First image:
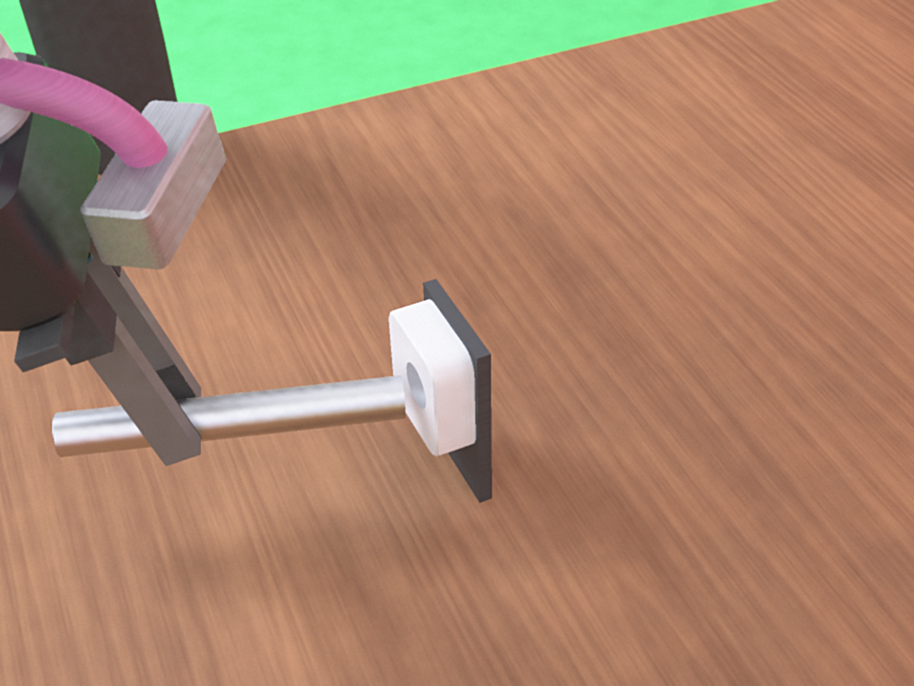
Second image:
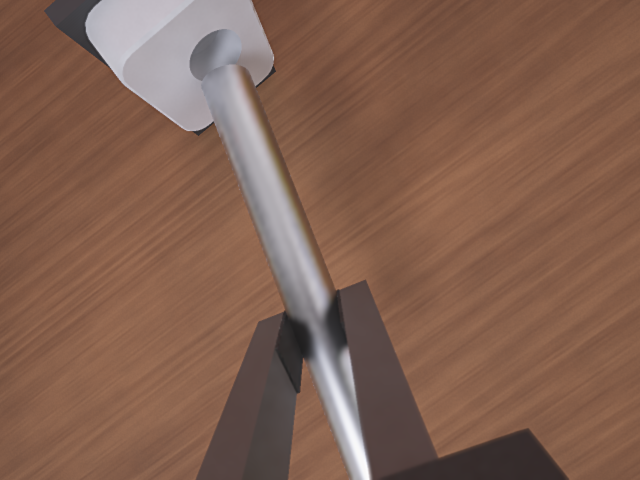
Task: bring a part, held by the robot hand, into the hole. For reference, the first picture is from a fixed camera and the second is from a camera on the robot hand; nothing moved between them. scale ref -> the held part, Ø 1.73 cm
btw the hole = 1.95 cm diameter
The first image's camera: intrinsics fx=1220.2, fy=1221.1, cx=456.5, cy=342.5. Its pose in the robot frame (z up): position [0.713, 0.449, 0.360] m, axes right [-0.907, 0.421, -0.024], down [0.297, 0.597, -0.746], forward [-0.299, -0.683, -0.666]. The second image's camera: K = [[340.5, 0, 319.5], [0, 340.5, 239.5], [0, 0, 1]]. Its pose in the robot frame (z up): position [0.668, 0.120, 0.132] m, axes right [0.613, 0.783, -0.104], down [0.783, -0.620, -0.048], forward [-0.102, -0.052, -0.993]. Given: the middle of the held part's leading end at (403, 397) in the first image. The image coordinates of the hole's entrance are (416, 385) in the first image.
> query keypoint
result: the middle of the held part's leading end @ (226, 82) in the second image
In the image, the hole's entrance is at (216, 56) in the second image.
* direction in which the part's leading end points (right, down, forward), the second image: [-0.37, -0.92, 0.10]
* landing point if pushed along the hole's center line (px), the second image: (218, 72)
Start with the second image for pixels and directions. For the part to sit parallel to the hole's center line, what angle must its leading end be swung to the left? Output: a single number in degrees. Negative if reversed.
16.2
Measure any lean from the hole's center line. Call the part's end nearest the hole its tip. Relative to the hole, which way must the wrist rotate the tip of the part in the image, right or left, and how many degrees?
Left, 16.2 degrees
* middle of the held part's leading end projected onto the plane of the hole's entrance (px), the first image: (414, 393)
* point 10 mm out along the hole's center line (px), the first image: (392, 393)
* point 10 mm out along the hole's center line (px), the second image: (234, 79)
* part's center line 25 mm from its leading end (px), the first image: (340, 403)
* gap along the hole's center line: 0.0049 m
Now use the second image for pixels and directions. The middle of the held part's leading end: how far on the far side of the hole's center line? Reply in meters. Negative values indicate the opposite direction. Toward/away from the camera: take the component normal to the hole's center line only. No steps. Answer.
0.0061
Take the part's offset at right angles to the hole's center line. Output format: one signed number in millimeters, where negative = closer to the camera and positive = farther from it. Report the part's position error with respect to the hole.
6.1
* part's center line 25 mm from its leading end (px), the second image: (252, 148)
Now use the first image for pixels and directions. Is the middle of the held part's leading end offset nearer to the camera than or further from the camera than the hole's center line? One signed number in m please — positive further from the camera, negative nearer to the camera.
0.0062
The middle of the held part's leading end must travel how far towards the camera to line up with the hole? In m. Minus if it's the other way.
0.0062
